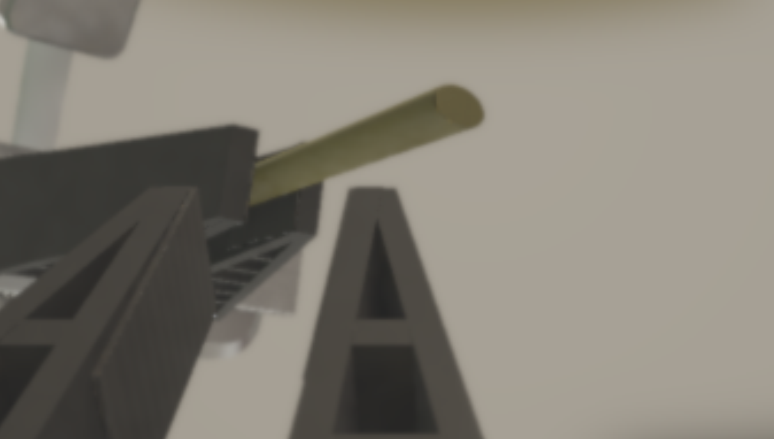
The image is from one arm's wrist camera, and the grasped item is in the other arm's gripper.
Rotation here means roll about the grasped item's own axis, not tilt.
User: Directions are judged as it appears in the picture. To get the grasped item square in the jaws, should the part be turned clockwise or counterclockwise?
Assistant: counterclockwise
